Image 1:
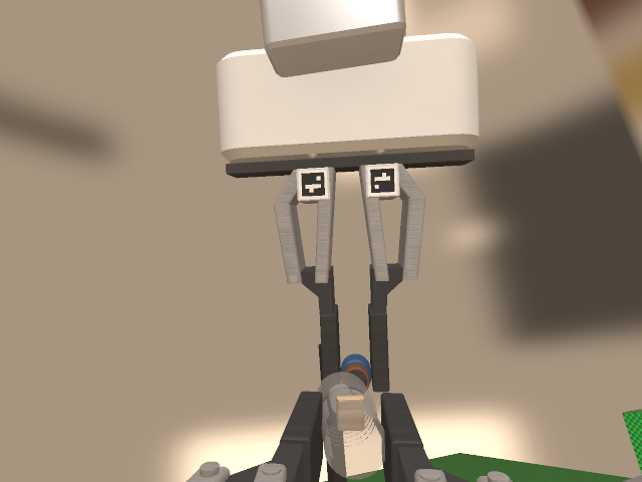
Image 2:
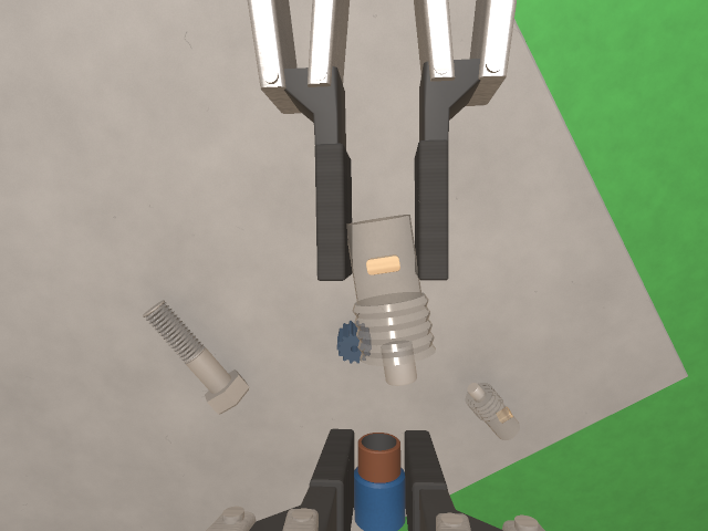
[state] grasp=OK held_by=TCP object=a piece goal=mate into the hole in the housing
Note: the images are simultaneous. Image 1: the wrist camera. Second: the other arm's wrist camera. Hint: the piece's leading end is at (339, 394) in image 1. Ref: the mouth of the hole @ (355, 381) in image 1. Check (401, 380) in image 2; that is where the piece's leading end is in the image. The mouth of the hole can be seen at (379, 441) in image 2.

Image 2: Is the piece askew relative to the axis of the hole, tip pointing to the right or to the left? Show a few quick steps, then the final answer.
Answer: Tip at (401, 380)
50 mm back along its center line: (379, 235)
If it were straight, that would be at (400, 234)
The difference has a component of 20.9 px to the left
At about 2.99 px/mm, that's 20.9 / 2.99 = 7.0 mm
Its tail end leans asin(7.0 / 50) = 8° that way, so its tip points to the right
Final answer: Right
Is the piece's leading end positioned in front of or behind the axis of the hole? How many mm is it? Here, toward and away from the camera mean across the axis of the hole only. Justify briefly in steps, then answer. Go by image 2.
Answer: Image 2: tip at (401, 380), hole at (379, 441)
Image 1: tip at (339, 394), hole at (355, 381)
Let g be the gap along the axis, d the offset away from image 2's camera, and s the offset to the right in image 2
s ≈ 8.0 mm
In image 2 it looks 19.5 mm out along the axis: 0.9 g + 0.44 d - 0.01 s = 19.5
In image 1 it looks 5.9 mm out along the axis: 0.28 g + 0.96 d + 0.01 s = 5.9
Solving: g = 21.9 mm, d = -0.3 mm
Final answer: 0.3 mm in front
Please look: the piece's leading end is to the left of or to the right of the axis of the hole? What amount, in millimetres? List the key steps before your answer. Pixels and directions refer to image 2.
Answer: Tip at (401, 380), hole at (379, 441)
Gap along the axis ≈ 22.1 mm
Pushed straight in, it lands at (402, 442)
Its miss has a component of 23.0 px to the right
Scale that way ≈ 2.89 px/mm
Offset = 23.0 / 2.89 = 8.0 mm
Final answer: 8.0 mm right
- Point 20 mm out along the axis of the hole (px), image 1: (356, 393)
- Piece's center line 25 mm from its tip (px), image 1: (345, 413)
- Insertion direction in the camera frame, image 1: [0.09, 0.07, 0.99]
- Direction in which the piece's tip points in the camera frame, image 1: [-0.05, 0.09, 0.99]
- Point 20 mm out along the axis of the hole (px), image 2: (378, 385)
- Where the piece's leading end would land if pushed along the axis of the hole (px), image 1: (341, 381)
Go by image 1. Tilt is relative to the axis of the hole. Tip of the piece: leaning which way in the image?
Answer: Left
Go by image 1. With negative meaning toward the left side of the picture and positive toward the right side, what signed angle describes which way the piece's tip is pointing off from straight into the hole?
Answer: -8°
